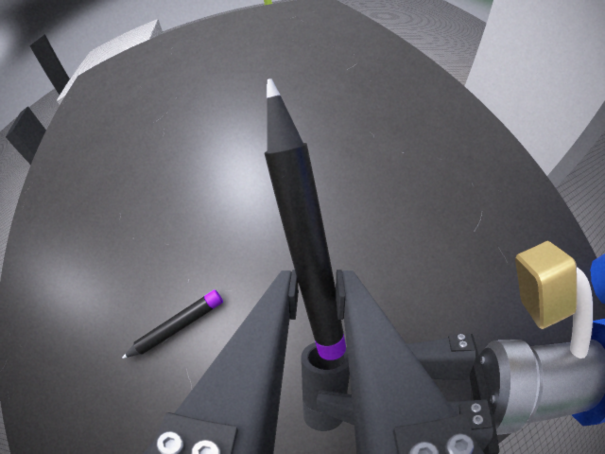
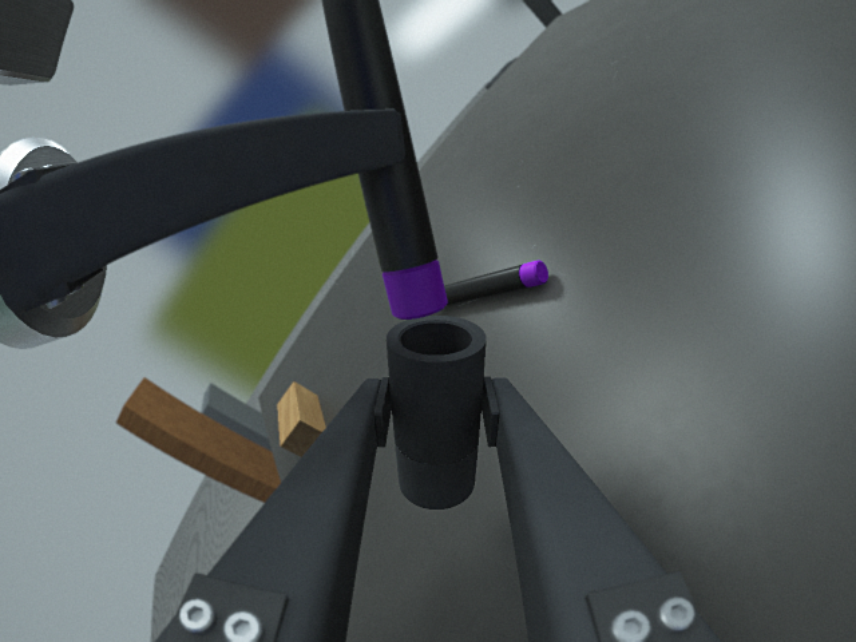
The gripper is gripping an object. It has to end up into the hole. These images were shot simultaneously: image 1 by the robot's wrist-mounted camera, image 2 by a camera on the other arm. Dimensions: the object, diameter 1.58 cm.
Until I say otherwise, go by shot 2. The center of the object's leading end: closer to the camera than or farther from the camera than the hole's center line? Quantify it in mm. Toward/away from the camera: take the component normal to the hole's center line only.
closer, 4 mm
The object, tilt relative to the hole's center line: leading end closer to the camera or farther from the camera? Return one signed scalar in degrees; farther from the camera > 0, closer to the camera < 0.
-8
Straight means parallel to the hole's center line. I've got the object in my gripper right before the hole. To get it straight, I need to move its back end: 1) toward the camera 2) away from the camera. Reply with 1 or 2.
1
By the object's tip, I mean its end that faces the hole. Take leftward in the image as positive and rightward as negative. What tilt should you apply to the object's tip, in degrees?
12°
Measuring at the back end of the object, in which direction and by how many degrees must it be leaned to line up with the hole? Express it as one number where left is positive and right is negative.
-12°
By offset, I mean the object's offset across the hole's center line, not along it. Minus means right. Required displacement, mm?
-4 mm
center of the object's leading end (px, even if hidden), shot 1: (332, 349)
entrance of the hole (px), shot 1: (326, 356)
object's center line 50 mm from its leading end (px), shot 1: (316, 281)
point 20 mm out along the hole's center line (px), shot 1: (327, 330)
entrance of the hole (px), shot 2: (436, 336)
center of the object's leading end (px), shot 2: (420, 310)
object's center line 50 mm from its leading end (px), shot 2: (379, 132)
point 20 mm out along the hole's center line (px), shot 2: (435, 272)
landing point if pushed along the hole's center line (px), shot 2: (421, 342)
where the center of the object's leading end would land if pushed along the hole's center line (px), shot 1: (331, 362)
